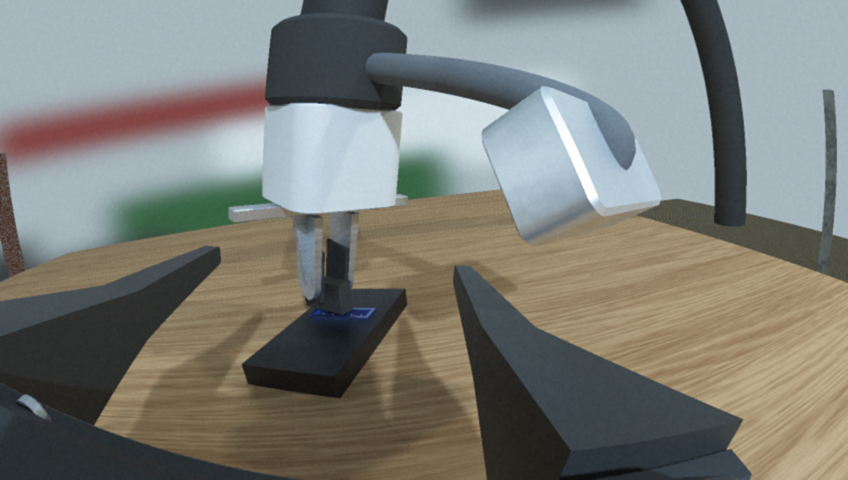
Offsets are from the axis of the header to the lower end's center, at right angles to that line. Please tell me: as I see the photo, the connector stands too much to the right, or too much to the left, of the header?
Too much to the left

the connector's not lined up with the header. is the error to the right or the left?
to the left

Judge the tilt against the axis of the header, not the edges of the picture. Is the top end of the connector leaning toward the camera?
No

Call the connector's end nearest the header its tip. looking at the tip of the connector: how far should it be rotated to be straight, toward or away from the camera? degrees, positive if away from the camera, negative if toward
+2°

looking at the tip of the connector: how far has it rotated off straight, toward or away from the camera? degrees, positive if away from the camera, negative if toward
-2°

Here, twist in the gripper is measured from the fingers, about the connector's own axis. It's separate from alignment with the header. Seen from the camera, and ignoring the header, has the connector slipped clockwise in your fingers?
No

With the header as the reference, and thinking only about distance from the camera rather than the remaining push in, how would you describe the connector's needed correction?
Closer to the camera

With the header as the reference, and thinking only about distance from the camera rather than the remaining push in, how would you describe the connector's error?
Further from the camera than the target

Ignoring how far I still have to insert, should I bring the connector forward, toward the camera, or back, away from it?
I should bring it forward.

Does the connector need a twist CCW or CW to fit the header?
It needs a 21° twist CCW.

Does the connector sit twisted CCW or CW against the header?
It sits twisted 21° CW.

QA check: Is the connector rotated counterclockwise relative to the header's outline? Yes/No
No
